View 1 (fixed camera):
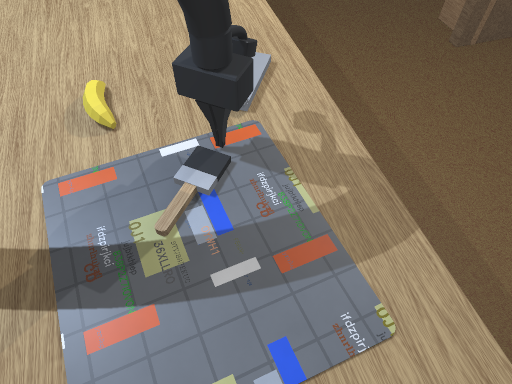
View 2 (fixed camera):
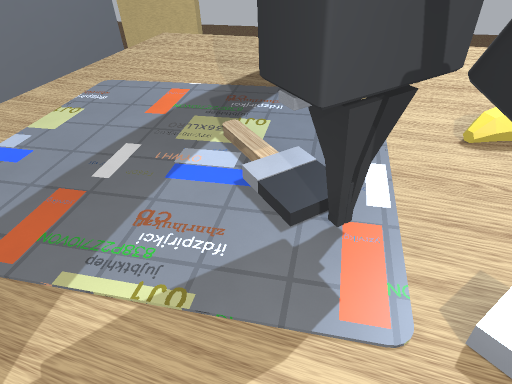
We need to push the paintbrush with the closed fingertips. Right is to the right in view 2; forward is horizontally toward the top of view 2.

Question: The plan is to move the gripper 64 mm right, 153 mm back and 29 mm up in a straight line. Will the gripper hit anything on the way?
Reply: No.
